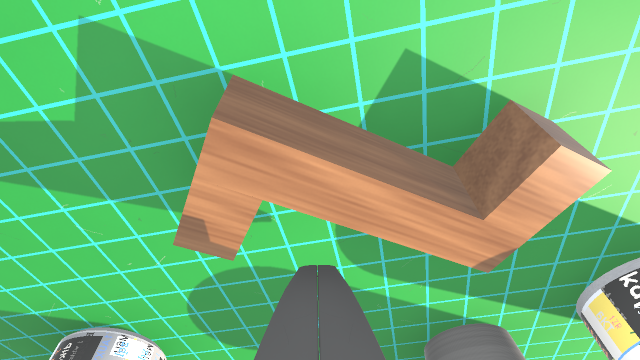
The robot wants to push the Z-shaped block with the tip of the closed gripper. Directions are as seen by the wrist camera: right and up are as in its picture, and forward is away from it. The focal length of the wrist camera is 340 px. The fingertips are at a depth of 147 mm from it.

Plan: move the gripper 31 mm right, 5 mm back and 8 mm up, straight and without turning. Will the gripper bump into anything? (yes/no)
no

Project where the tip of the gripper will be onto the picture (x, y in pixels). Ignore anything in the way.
[391, 251]

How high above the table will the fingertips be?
20 mm

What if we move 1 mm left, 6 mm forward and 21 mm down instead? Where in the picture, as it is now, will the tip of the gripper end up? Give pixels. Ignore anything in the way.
[314, 311]

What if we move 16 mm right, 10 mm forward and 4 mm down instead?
[351, 270]

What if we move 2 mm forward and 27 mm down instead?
[317, 329]
